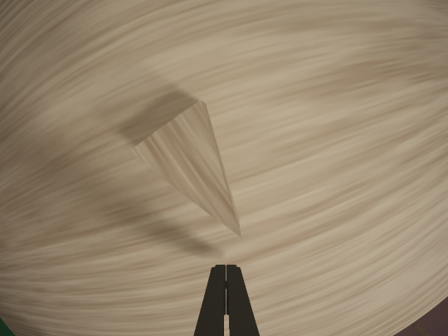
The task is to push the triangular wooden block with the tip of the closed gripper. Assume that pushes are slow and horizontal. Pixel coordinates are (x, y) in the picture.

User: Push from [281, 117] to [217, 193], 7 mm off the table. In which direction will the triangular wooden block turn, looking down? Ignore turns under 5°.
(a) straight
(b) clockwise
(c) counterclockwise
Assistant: b
